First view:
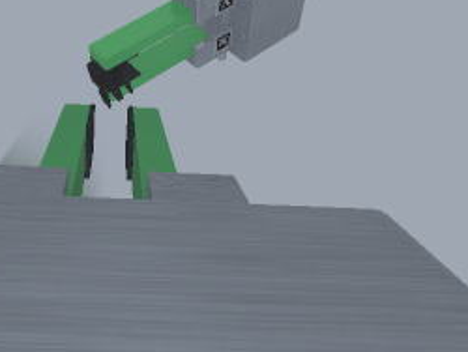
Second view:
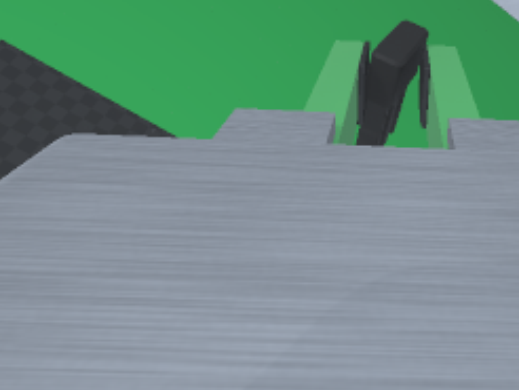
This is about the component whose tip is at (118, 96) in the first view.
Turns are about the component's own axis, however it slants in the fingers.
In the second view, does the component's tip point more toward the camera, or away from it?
away

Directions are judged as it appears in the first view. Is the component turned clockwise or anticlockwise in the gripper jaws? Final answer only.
anticlockwise

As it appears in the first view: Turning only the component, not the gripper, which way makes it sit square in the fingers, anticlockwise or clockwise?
clockwise
